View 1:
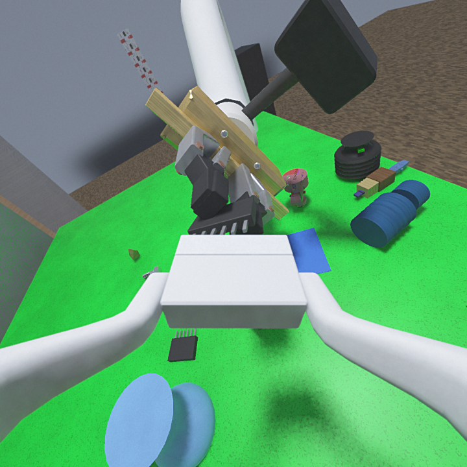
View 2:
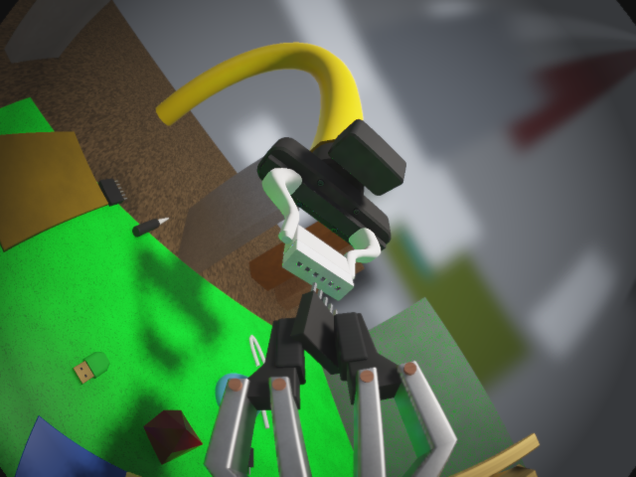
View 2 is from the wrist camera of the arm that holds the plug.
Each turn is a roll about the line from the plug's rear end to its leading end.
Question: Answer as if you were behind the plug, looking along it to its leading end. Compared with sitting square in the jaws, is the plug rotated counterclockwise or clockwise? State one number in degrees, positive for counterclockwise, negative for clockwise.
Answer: 28

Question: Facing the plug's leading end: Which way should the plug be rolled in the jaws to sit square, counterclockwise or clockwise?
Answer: counterclockwise

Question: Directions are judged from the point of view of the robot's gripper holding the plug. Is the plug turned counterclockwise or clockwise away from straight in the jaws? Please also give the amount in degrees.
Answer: counterclockwise, 28 degrees
